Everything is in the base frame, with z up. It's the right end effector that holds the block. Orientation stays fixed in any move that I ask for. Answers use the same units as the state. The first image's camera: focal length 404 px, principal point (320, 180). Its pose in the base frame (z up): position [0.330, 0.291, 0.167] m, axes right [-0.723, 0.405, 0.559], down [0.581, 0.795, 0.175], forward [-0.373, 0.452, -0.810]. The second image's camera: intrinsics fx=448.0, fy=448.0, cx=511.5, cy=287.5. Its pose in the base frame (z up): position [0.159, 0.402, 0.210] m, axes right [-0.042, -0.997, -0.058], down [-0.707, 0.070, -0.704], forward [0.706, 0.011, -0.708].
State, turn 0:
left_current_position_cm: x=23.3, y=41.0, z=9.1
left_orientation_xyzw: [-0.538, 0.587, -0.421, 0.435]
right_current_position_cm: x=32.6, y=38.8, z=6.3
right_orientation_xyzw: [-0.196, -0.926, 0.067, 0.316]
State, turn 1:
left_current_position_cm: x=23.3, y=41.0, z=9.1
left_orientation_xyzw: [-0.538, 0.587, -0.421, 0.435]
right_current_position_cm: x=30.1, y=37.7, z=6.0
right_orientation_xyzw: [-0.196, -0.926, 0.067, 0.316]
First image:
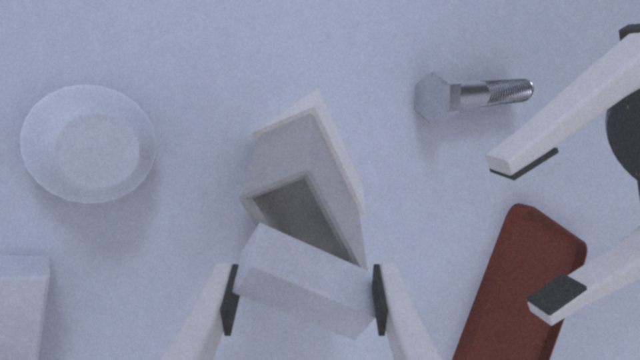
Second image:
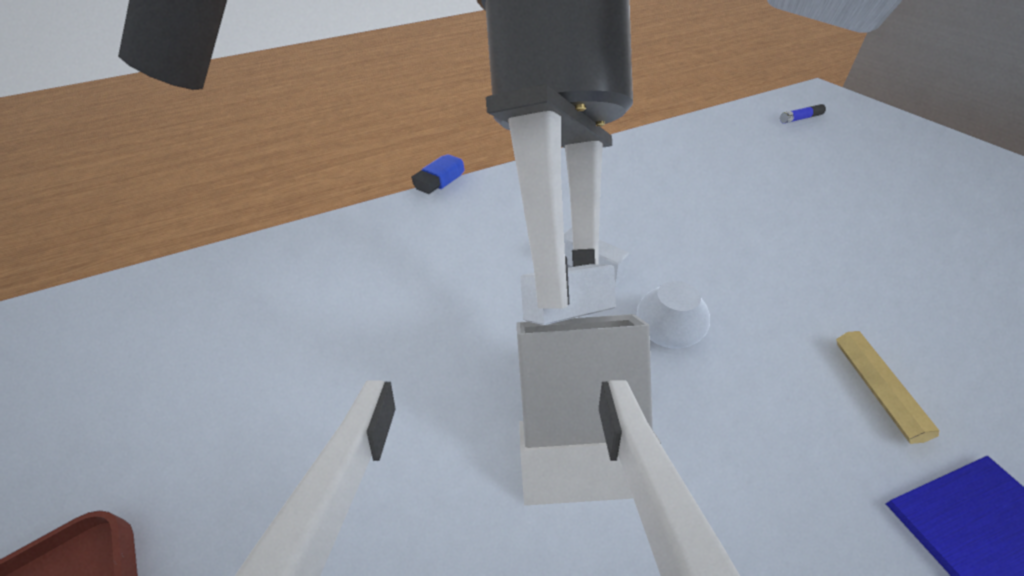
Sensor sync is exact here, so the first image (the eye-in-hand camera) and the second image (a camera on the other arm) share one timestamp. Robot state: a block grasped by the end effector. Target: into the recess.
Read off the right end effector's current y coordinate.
37.7
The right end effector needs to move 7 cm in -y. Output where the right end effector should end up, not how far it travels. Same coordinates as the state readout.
x=30.1, y=30.7, z=6.0
